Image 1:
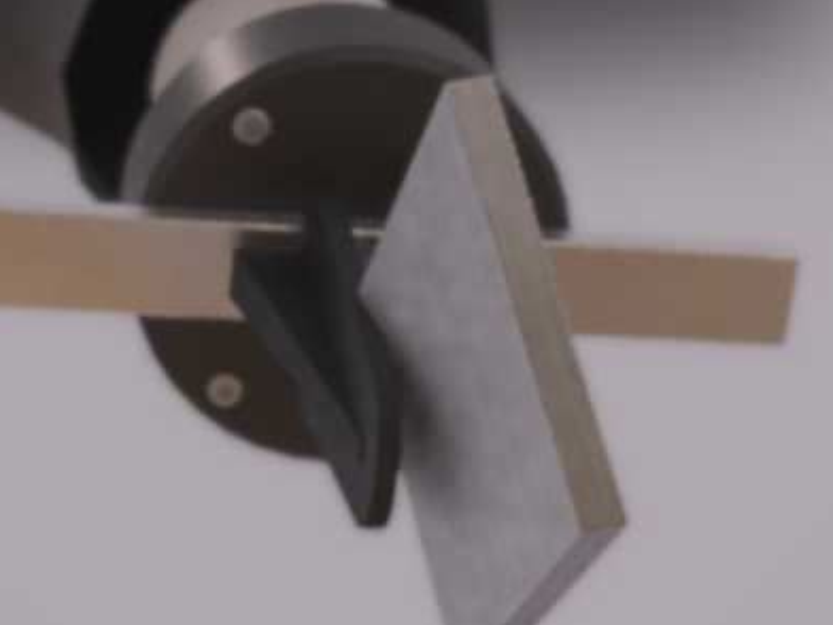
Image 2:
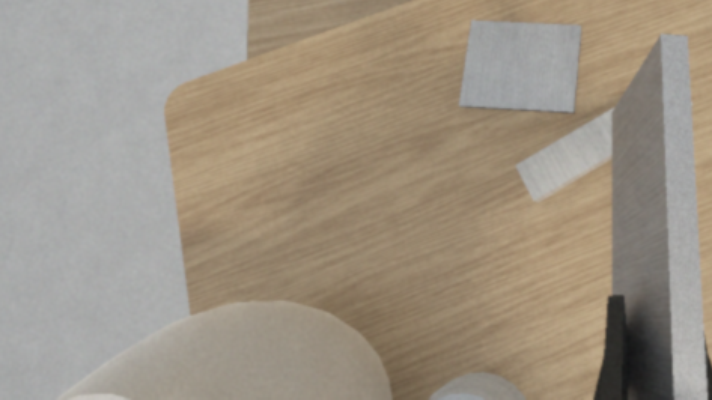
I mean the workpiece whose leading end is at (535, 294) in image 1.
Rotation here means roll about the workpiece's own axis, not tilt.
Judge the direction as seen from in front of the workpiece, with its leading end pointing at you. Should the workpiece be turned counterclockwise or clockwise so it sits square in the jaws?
clockwise
